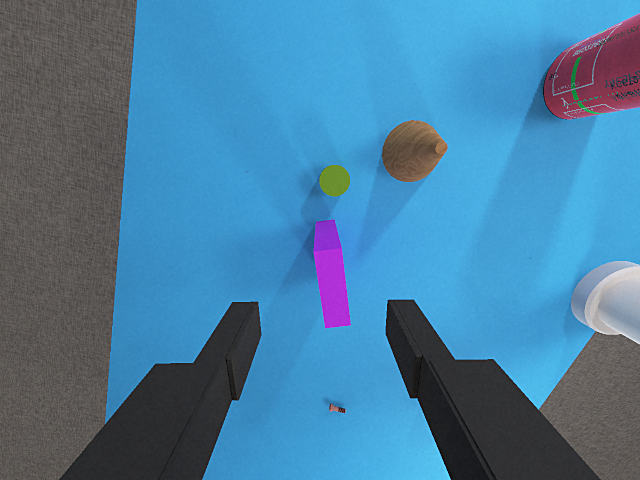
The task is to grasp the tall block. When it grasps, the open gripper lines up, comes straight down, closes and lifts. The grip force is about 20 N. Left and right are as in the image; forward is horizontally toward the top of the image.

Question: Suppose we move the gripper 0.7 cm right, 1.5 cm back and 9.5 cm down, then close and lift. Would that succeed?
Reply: Yes.

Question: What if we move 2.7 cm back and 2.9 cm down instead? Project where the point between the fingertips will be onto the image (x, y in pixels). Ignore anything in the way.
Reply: (322, 328)

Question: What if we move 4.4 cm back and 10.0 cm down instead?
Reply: (321, 295)

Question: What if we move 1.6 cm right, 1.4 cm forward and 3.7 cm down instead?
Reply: (349, 258)

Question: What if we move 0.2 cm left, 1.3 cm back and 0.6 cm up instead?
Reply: (317, 350)

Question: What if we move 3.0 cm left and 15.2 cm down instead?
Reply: (292, 231)

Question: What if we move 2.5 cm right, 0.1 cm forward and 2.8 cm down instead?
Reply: (366, 287)

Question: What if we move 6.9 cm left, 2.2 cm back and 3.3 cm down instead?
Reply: (208, 317)
